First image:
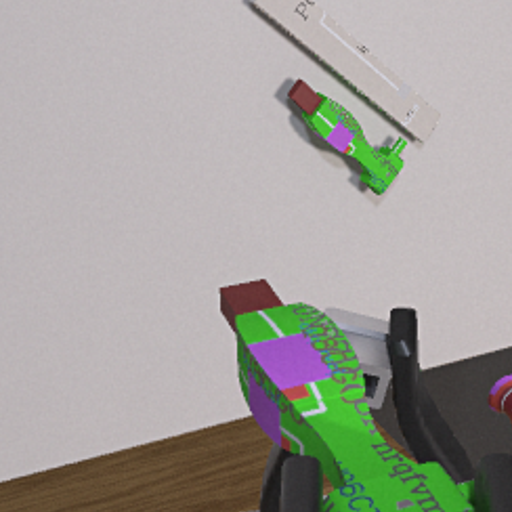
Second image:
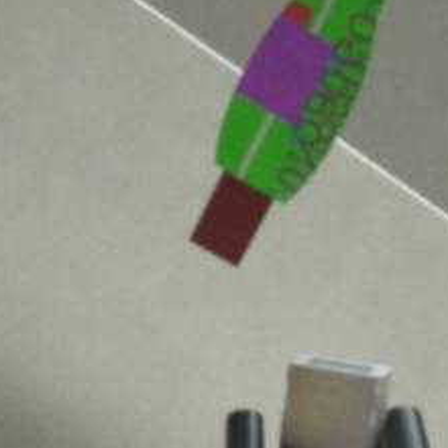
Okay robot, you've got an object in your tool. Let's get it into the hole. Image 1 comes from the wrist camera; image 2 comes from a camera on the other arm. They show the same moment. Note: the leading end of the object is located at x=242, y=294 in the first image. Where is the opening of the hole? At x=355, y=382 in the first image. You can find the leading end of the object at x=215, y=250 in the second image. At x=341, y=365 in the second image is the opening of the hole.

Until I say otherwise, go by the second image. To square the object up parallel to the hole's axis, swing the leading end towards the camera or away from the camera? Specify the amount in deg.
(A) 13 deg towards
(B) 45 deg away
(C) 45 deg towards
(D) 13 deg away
A
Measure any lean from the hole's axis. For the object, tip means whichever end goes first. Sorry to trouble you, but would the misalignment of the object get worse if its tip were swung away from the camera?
Yes
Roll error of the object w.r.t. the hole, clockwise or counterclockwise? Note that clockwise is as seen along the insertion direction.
Counterclockwise
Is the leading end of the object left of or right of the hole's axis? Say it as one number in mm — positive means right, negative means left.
-21
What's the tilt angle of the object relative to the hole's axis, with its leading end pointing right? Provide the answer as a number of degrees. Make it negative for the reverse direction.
-23
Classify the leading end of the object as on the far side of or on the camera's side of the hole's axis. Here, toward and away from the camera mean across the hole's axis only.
Far side
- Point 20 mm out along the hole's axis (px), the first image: x=359, y=428
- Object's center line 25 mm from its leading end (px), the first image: x=294, y=370
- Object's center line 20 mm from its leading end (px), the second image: x=274, y=137
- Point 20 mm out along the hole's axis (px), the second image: x=360, y=219
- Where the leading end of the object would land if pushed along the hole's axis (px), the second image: x=208, y=325
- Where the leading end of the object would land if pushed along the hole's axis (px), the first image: x=245, y=271
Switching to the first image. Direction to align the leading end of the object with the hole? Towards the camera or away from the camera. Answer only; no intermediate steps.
Away
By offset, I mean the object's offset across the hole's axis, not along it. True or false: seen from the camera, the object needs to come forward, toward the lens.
False
